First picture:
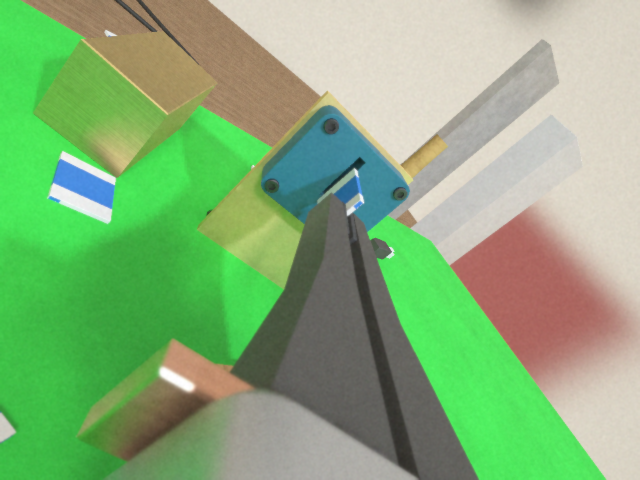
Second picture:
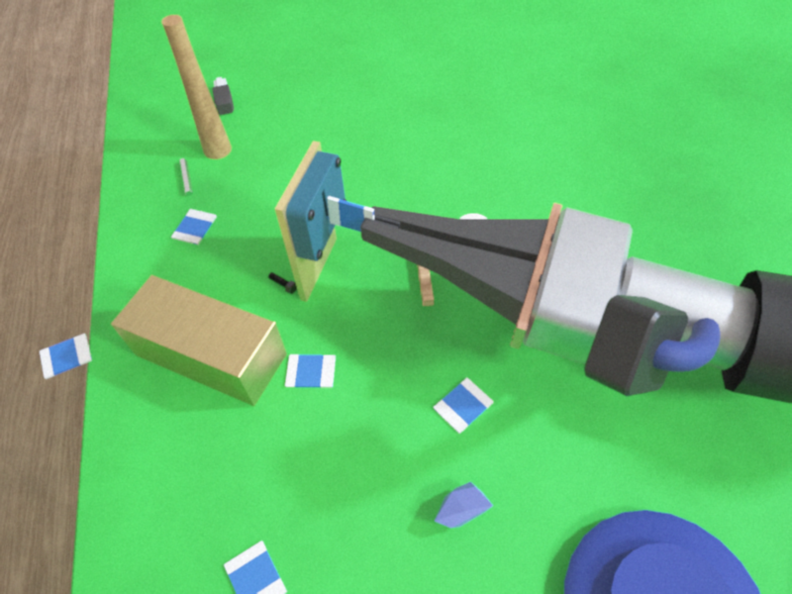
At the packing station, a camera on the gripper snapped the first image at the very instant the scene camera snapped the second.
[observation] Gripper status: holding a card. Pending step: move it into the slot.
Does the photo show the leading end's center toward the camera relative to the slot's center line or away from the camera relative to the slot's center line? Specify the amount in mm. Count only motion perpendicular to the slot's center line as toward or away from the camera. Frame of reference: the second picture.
Away, 3 mm
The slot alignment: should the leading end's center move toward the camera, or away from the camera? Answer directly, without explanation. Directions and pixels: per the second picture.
Toward
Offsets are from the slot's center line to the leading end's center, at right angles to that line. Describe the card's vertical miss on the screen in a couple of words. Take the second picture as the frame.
Too far down
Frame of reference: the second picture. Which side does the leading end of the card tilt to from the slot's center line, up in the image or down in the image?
Up
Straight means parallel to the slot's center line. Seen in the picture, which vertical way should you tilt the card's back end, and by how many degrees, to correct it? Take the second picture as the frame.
Up, 4°
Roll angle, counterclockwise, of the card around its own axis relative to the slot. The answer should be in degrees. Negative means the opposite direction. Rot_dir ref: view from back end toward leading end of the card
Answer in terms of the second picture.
-1
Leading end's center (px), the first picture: [336, 185]
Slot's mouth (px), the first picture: [342, 179]
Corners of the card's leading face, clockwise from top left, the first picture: [317, 200], [354, 168], [357, 171], [320, 202]
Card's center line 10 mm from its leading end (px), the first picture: [337, 195]
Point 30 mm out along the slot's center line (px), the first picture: [351, 209]
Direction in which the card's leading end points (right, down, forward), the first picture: [-0.01, -0.54, 0.84]
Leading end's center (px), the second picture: [329, 209]
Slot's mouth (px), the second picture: [325, 205]
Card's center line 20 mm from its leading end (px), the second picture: [356, 217]
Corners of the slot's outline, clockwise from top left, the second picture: [324, 188], [329, 216], [326, 220], [321, 193]
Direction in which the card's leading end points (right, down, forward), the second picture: [-0.94, -0.29, 0.19]
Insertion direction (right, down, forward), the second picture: [-0.95, -0.23, 0.19]
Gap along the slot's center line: 2 mm
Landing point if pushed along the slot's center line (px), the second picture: [326, 209]
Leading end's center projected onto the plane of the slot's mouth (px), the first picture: [336, 183]
